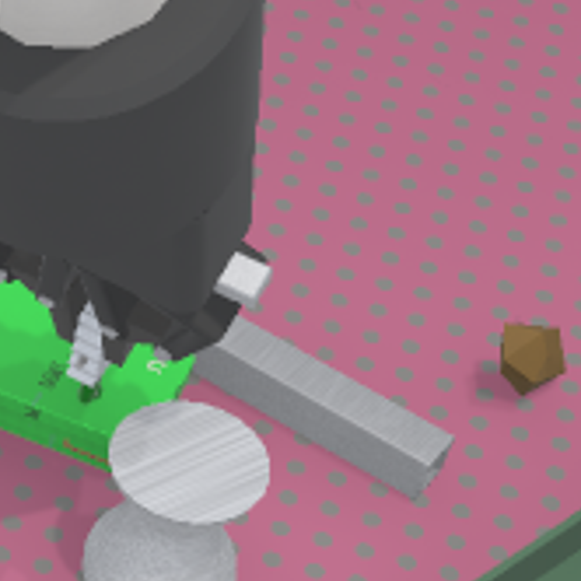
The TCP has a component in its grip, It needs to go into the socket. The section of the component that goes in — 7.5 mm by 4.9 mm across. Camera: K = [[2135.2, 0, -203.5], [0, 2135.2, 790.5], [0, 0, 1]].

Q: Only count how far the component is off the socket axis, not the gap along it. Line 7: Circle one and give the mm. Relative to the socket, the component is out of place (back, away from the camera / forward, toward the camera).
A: Forward, toward the camera, 2.8 mm
